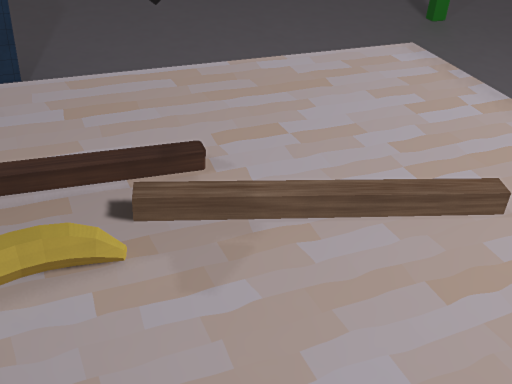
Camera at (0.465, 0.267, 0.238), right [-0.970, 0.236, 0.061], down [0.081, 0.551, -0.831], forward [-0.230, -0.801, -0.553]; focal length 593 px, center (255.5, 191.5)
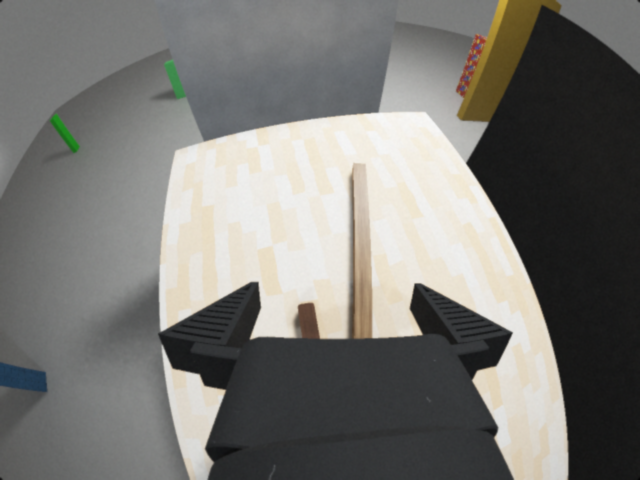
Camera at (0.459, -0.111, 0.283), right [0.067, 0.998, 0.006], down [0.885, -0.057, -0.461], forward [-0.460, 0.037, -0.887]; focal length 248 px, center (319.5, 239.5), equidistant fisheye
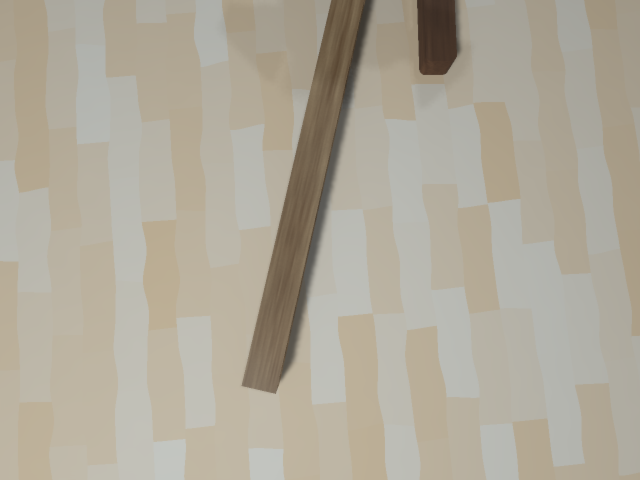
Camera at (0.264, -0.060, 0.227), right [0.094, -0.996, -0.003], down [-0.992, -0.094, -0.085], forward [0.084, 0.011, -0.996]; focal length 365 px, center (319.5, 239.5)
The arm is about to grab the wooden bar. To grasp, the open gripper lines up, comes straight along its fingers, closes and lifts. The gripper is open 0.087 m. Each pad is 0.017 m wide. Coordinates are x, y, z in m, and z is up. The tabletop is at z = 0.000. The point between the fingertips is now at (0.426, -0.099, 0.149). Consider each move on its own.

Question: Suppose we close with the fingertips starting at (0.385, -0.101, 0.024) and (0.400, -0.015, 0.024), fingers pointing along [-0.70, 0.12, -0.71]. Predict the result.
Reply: It slips out as the fingers close.

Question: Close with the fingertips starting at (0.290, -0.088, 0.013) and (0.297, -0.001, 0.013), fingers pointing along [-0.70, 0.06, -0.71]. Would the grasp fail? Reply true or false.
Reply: false

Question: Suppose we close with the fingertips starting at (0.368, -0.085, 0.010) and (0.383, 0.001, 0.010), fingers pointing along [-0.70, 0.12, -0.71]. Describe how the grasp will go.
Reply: It's held firmly, and lifts cleanly.
